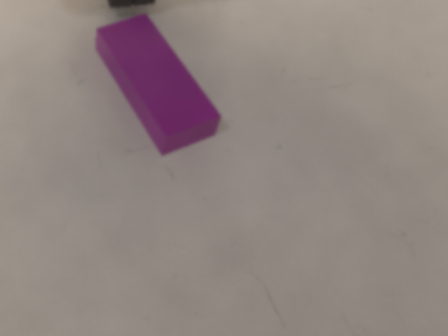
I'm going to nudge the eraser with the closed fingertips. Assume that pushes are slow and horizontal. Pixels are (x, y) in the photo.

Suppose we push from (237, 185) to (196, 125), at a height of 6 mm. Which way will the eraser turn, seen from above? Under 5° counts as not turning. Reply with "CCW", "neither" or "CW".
neither
